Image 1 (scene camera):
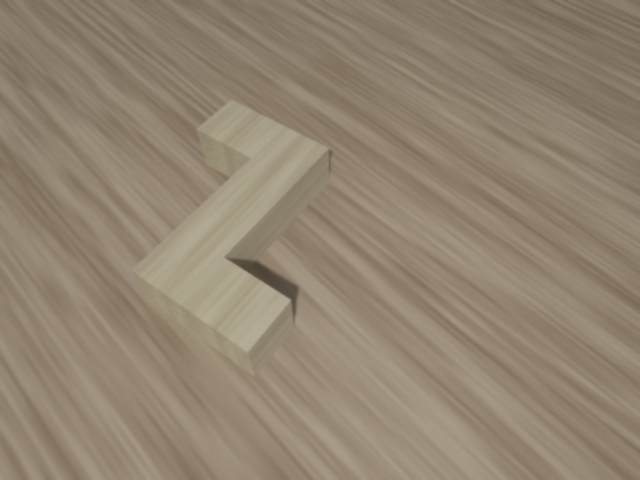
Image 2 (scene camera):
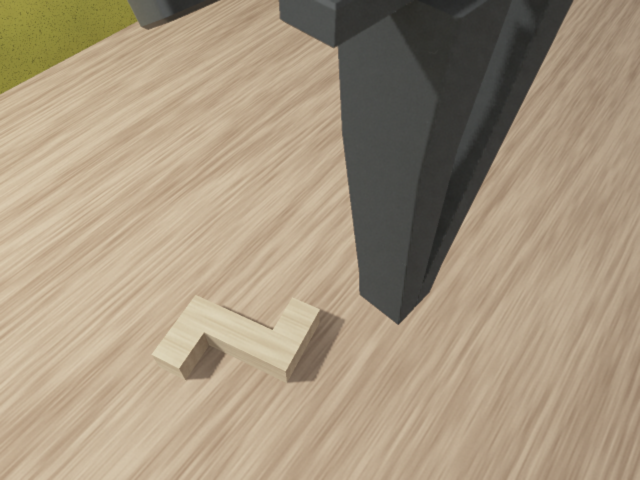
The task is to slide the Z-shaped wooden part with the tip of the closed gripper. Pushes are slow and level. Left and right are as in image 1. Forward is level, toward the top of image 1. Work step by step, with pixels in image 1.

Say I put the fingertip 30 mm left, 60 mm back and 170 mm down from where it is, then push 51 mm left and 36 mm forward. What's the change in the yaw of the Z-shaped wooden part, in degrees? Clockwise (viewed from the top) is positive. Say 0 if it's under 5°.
Center of mass: [241, 221]
Path: [361, 194] to [243, 132]
Looking along the push, its line passes 38 mm right of the center of mass.
Pushing on the right turns it counterclockwise.
Answer: -44
